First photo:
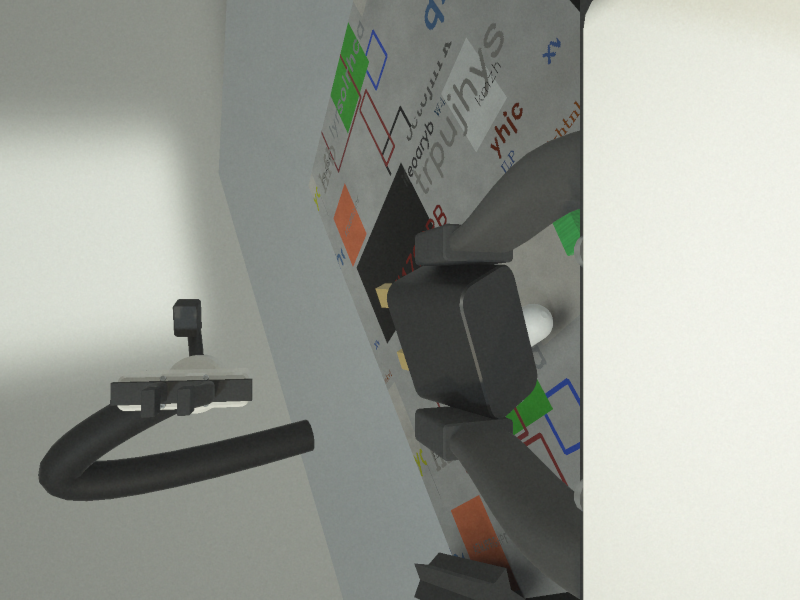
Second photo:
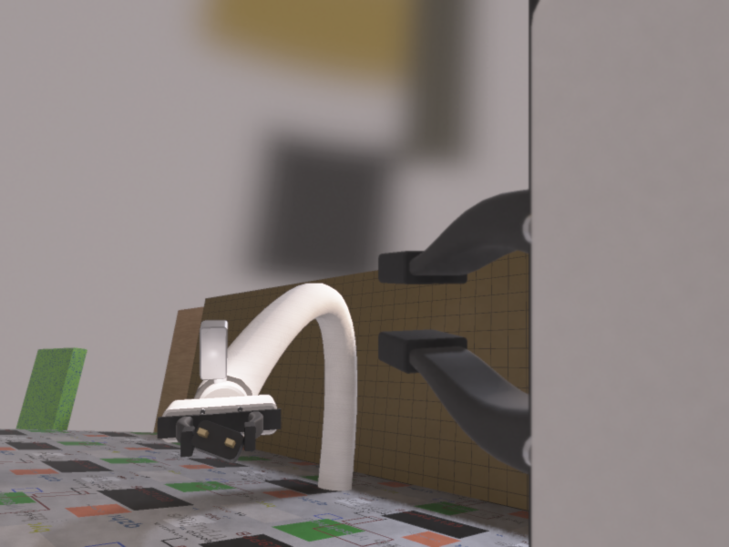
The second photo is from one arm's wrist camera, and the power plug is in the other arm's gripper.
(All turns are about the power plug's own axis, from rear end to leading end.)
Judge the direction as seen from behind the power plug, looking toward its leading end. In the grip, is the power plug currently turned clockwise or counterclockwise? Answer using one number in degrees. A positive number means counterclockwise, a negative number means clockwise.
24.5
